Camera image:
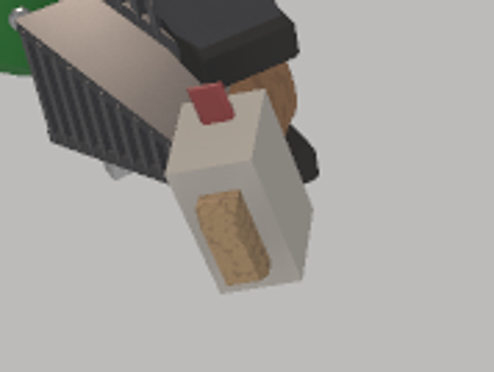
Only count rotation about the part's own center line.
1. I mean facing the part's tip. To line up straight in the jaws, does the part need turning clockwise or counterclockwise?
Clockwise
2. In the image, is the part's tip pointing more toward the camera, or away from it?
Toward
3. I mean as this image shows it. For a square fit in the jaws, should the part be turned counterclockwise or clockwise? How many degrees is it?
Clockwise, 11 deg
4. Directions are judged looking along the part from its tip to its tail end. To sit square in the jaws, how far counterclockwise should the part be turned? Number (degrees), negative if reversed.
-11
